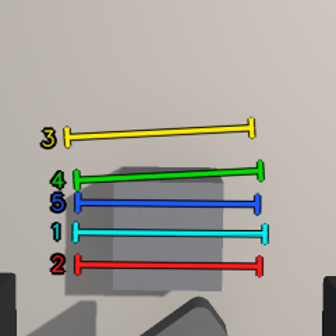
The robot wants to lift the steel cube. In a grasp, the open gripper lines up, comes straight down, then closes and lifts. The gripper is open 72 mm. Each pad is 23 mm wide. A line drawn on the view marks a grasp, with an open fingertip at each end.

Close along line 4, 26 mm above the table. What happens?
It's held firmly, and lifts cleanly.
